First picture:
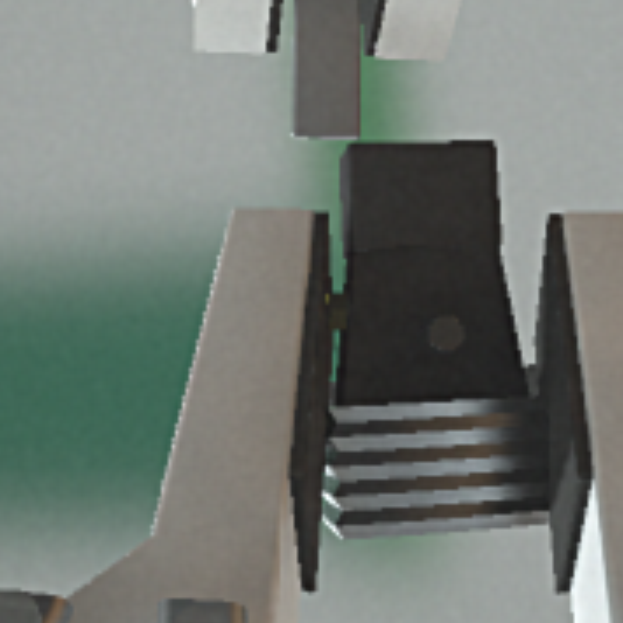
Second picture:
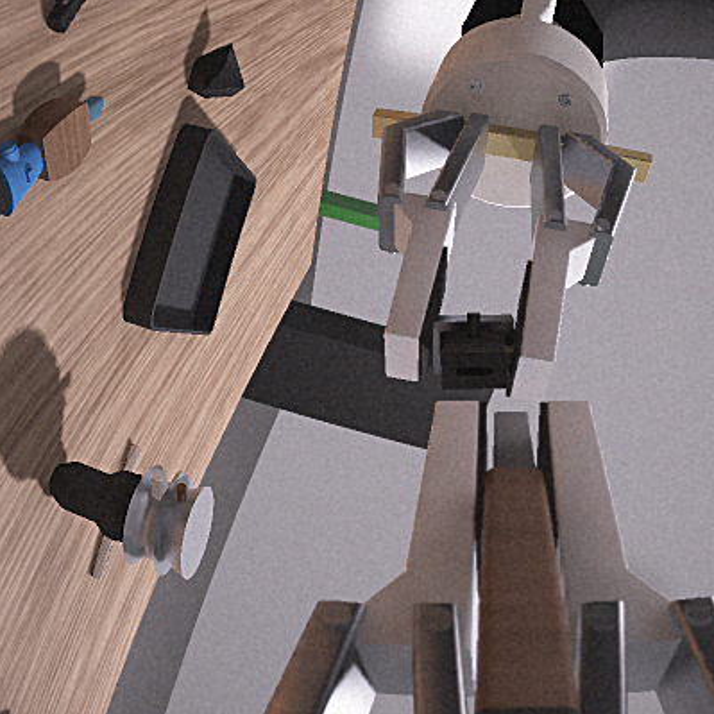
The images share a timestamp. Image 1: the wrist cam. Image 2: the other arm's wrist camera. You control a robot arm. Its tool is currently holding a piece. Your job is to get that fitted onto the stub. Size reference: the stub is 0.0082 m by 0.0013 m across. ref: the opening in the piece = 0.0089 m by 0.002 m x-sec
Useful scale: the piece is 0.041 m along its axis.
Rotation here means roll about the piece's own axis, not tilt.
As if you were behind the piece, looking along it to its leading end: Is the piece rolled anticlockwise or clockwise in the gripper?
Clockwise
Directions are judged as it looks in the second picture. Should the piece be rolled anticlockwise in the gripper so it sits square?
No
